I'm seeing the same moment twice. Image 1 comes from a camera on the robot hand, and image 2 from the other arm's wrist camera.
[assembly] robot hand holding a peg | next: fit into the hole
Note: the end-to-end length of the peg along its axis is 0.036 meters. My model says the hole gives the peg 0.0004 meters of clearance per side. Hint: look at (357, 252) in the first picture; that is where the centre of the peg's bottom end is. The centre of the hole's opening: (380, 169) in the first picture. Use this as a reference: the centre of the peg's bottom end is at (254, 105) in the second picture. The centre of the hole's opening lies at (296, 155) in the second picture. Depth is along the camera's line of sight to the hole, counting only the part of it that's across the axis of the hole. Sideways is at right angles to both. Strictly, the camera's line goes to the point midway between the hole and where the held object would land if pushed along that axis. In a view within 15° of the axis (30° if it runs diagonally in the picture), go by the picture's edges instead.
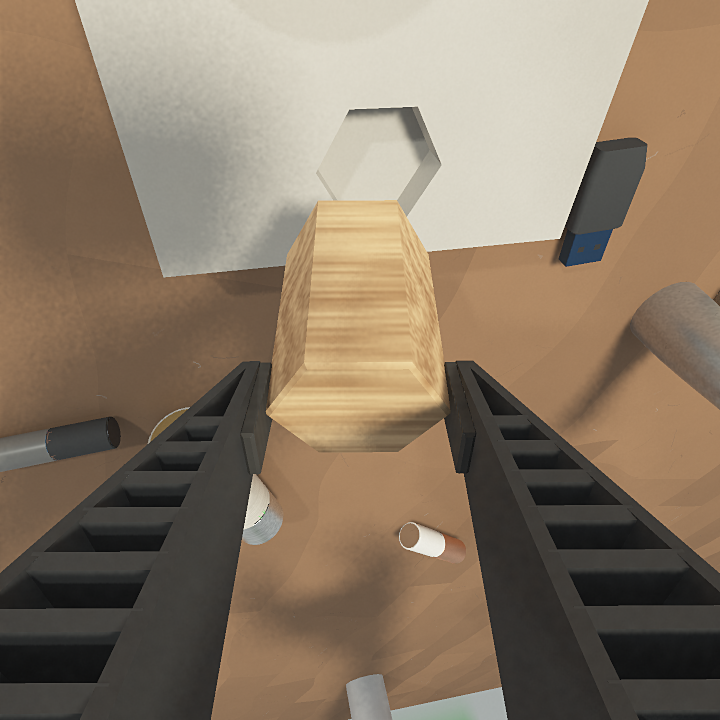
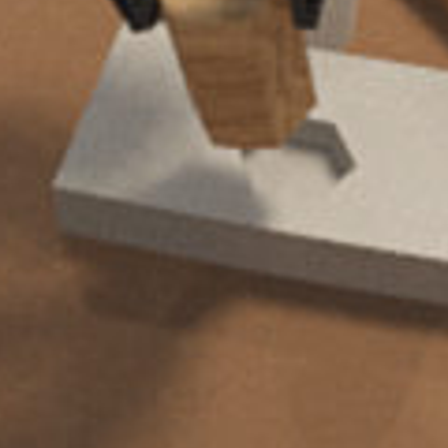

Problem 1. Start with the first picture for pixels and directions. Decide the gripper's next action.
Swing the peg's back end 14° to the right, pivoting on its leading end. Roll it 2° clockwise, as seen from its back end. Shift the peg 11.0 mm to the right and 2.0 mm toward the viewer. Then slide it straight in.
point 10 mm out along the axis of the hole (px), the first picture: (392, 190)
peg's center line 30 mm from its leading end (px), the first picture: (358, 383)
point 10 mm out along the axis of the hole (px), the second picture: (300, 123)
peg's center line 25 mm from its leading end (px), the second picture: (231, 19)
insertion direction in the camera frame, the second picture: [-0.01, 0.76, 0.65]
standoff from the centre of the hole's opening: 20.0 mm
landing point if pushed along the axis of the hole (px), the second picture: (249, 170)
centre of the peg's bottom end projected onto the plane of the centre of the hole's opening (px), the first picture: (338, 202)
